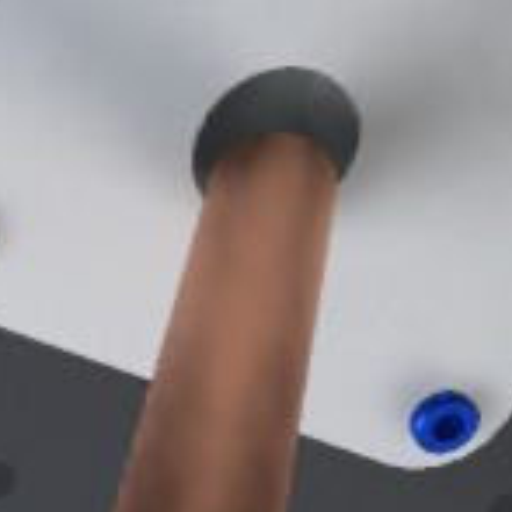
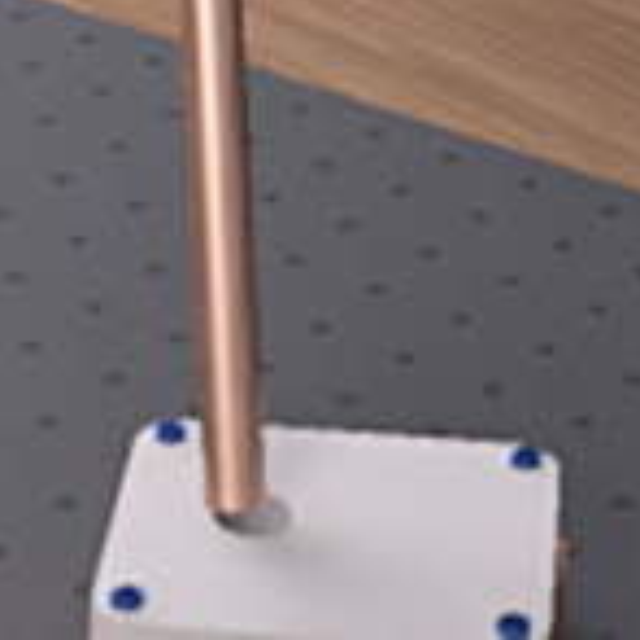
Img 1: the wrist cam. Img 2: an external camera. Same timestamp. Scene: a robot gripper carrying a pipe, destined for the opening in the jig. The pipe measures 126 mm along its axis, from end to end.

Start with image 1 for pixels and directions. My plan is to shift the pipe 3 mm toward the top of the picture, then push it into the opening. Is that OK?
No. Tilt the pipe's rear end 21 degrees to the right, pivoting on its leading end. Then make that move, and slide it straight in.
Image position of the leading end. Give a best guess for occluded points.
(271, 192)
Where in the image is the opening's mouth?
(275, 146)
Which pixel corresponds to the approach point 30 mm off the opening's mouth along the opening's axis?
(402, 298)
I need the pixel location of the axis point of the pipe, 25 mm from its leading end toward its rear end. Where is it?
(243, 315)
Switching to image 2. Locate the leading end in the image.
(235, 504)
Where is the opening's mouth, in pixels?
(254, 514)
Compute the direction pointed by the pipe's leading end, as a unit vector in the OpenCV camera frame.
[0.06, 0.99, -0.09]
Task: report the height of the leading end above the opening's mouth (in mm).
2
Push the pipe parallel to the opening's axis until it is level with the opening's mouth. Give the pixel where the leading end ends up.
(235, 515)
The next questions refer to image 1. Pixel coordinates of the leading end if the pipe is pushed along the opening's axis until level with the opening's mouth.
(264, 183)
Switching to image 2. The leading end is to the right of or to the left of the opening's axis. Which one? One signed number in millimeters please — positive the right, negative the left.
-3
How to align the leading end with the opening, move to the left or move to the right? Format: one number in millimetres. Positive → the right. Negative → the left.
3
